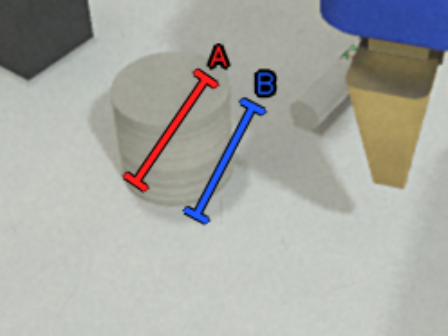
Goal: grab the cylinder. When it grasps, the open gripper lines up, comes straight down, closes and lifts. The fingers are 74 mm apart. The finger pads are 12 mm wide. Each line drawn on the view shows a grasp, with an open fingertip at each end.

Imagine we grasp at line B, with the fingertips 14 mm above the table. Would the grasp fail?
Yes.
